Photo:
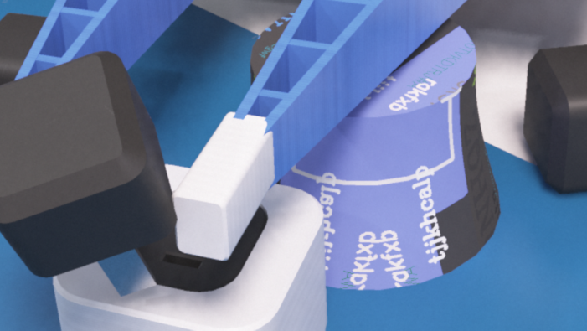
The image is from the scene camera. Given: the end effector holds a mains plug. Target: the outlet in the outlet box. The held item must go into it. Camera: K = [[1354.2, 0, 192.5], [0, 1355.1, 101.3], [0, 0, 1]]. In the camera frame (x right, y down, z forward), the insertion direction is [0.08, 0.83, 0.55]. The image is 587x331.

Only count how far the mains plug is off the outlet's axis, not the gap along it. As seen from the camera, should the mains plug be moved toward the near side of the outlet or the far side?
far
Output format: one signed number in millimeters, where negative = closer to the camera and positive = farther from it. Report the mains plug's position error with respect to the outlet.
-10.7
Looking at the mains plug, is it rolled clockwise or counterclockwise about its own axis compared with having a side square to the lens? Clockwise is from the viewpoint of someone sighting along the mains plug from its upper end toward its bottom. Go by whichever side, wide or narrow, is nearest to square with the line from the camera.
clockwise
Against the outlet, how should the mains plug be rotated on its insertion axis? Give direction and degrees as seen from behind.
Clockwise 32°
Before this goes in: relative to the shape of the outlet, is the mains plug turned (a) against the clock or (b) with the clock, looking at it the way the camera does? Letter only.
a
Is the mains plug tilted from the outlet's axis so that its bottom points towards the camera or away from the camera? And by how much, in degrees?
21° away
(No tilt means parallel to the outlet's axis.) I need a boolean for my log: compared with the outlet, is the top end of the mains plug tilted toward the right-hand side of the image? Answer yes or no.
no
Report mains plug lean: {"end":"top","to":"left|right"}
{"end":"top","to":"left"}
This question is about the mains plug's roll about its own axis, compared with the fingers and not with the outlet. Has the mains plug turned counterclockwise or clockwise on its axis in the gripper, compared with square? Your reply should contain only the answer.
counterclockwise
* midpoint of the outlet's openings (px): (195, 237)
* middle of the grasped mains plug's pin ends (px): (130, 255)
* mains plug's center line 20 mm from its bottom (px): (94, 198)
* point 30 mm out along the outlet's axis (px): (181, 97)
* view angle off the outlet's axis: 51°
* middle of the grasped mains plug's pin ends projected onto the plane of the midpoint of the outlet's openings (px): (134, 284)
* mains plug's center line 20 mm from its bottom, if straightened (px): (118, 160)
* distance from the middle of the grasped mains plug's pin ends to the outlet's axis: 15.7 mm
